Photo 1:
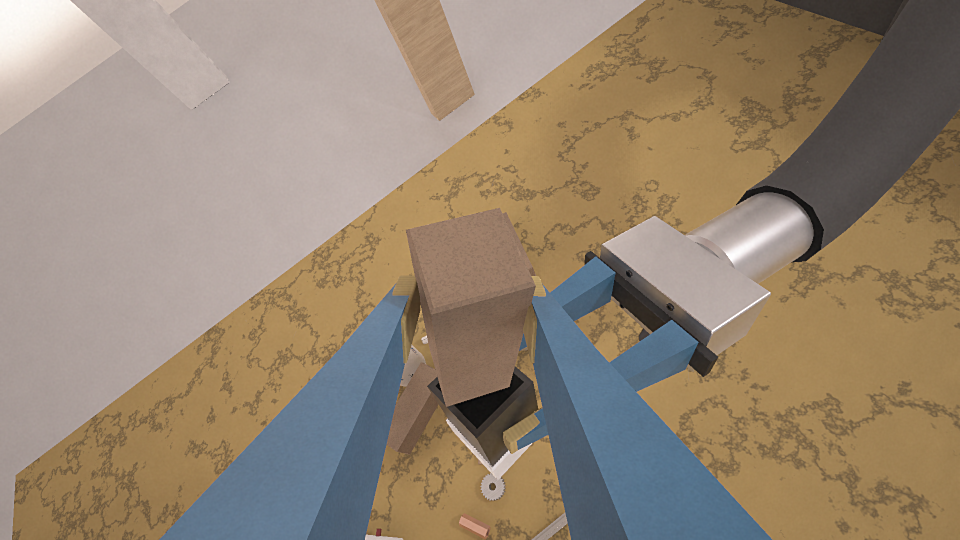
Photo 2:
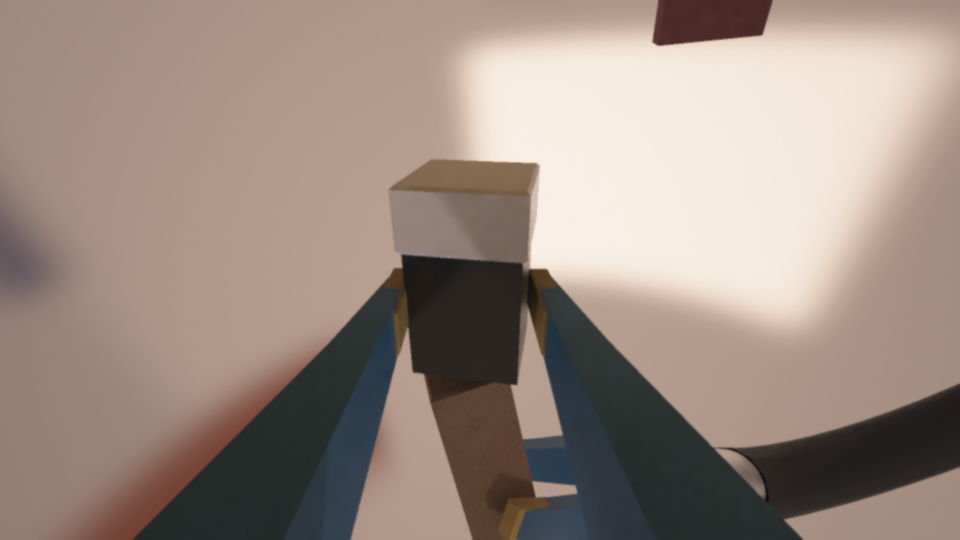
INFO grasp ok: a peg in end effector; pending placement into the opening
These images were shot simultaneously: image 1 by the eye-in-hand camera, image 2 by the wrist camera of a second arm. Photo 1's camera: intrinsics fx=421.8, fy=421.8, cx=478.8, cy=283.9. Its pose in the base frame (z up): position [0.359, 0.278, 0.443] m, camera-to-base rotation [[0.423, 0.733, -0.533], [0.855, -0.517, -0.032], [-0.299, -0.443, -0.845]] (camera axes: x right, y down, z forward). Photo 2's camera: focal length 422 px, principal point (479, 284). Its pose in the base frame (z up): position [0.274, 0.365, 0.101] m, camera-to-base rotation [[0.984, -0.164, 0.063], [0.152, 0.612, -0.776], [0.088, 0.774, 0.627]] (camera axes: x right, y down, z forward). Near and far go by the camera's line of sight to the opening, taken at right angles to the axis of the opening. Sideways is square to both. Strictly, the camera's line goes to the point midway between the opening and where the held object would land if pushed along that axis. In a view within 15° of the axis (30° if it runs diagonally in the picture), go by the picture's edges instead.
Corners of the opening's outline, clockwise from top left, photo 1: (435, 385), (480, 344), (524, 382), (477, 429)
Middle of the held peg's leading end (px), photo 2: (461, 367)
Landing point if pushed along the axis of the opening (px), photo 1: (472, 376)
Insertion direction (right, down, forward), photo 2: [0.00, -0.89, -0.46]
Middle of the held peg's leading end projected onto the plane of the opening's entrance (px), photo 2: (460, 346)
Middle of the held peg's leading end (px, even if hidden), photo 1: (468, 367)
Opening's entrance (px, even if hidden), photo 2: (474, 347)

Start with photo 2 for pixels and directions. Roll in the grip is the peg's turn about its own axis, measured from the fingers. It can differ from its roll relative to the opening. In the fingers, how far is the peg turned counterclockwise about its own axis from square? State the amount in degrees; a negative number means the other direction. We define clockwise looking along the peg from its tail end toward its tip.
18
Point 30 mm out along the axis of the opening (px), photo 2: (475, 402)

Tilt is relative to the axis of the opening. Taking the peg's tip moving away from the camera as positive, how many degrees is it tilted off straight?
7°

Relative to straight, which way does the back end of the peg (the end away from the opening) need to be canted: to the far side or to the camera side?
Far side

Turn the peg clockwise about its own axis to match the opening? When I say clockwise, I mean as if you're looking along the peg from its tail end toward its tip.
No

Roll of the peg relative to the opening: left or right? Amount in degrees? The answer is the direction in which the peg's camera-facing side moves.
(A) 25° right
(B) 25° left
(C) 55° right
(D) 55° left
A

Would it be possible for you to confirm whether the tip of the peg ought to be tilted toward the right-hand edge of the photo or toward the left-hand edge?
It ought to be tilted toward the right-hand edge.
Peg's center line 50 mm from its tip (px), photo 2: (485, 456)
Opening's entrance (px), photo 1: (478, 383)

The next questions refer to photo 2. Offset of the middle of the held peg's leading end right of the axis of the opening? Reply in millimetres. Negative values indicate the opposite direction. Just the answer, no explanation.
-6

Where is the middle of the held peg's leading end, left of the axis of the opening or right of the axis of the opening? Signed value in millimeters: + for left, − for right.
6

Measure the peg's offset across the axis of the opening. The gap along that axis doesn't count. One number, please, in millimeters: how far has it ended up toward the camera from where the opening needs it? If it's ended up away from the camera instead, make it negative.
-1 mm

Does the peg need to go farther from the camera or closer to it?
Closer to the camera, by 1 mm.
